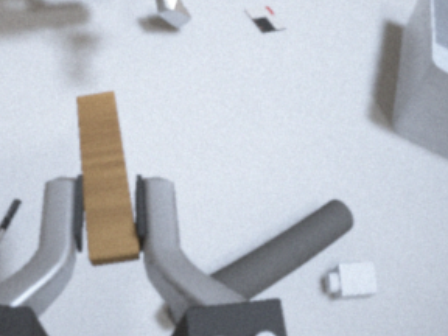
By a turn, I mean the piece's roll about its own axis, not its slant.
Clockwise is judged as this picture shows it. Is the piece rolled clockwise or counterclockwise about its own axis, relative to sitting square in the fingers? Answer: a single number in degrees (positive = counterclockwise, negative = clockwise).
7

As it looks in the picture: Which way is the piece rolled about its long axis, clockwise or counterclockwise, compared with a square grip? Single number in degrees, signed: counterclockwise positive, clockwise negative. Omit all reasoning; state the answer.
7

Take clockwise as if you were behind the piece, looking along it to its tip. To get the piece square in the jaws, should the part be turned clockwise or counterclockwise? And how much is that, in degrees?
7° clockwise
